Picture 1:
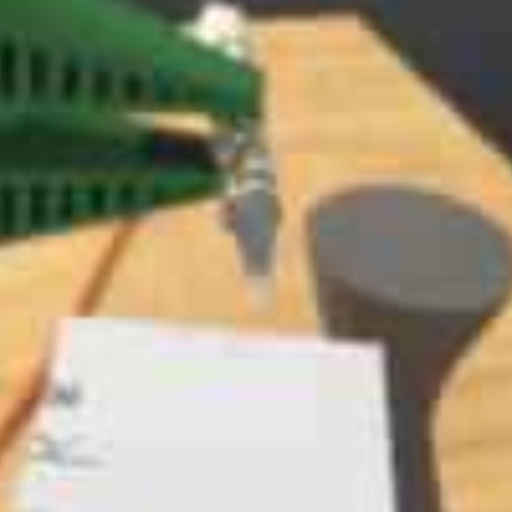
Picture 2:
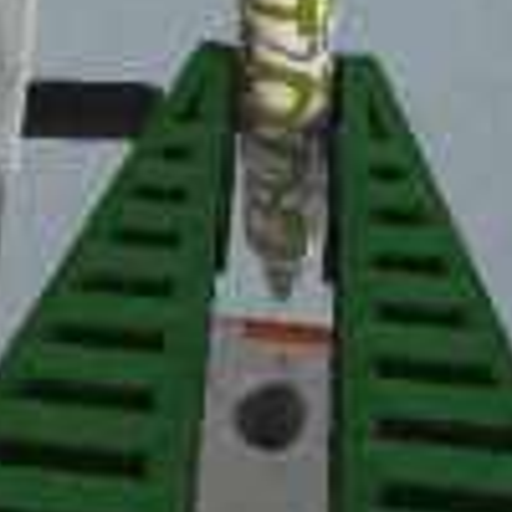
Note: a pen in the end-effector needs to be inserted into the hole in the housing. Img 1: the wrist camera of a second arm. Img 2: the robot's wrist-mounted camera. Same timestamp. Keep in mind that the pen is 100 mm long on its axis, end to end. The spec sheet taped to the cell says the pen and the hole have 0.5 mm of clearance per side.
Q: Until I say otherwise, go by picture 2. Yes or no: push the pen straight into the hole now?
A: No. Swing the pen's back end 7 deg away from the camera, pivoting on its leading end. Move the pen 1.4 mm left and 1.2 mm toward the camera. Then slide it straight in.
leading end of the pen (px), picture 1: (265, 305)
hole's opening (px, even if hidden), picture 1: (248, 429)
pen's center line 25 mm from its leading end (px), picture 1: (250, 205)
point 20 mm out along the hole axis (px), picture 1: (254, 328)
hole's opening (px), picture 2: (269, 411)
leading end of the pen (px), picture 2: (281, 308)
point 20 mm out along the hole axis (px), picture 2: (270, 332)
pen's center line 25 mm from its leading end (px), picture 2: (282, 216)
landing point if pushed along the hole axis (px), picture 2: (279, 403)
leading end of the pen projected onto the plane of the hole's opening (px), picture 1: (259, 422)
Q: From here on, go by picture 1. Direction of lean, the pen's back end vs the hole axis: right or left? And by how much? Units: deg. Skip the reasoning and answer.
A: 7 deg left
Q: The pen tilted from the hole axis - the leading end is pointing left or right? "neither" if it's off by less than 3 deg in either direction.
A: right
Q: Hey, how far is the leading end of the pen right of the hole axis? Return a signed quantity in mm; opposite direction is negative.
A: 1.3
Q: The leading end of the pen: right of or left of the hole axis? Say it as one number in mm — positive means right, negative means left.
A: 1.3
